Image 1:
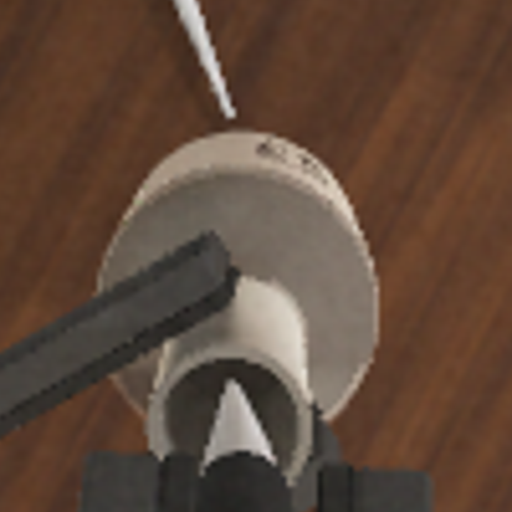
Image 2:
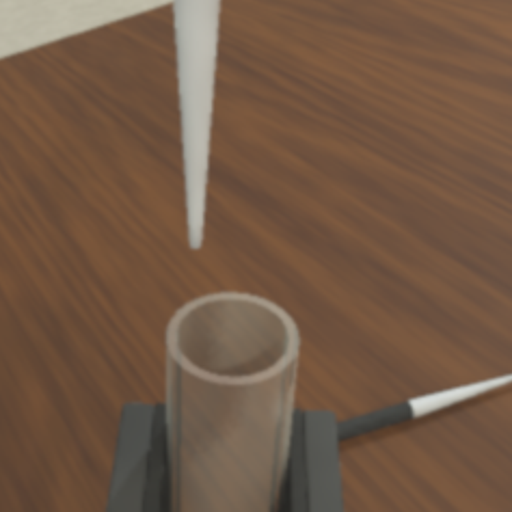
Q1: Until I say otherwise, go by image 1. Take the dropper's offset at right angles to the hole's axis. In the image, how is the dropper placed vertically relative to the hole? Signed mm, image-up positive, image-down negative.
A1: +6 mm

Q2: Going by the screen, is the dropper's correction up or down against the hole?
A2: The correction is down on the screen.

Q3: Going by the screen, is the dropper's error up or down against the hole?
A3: The error is up on the screen.
